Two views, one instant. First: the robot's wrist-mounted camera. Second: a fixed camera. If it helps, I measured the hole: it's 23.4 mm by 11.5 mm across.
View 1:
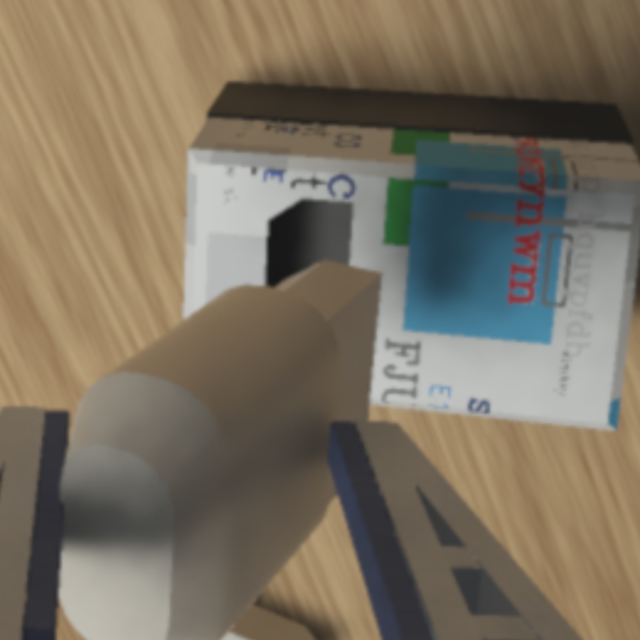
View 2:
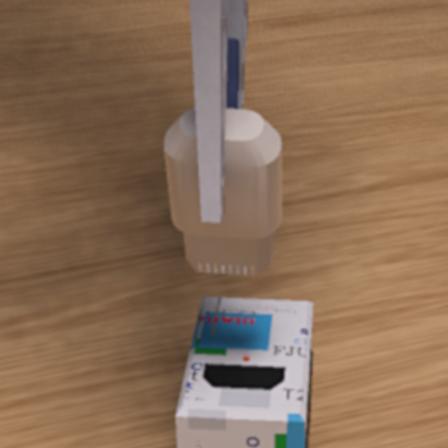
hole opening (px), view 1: [306, 280]
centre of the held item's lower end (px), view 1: [326, 357]
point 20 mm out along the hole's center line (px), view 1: [291, 334]
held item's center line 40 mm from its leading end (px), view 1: [159, 511]
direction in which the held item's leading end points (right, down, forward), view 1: [0.52, -0.24, 0.82]
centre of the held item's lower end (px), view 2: [229, 259]
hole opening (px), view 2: [243, 376]
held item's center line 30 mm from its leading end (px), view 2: [224, 179]
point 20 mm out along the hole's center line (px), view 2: [243, 318]
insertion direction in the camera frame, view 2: [-0.04, 0.83, 0.56]
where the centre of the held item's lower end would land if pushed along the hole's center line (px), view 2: [231, 365]
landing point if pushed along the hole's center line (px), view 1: [346, 255]
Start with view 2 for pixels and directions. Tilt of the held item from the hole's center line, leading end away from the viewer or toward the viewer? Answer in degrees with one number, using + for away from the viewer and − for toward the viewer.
17
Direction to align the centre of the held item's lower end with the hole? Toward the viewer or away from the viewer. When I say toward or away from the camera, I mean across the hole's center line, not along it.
toward
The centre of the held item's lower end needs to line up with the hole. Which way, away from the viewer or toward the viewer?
toward
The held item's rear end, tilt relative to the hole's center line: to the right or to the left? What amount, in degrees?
left, 2 degrees
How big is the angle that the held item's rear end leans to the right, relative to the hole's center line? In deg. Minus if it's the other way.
-2
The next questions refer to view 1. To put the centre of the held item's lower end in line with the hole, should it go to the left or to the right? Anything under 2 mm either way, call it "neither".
left
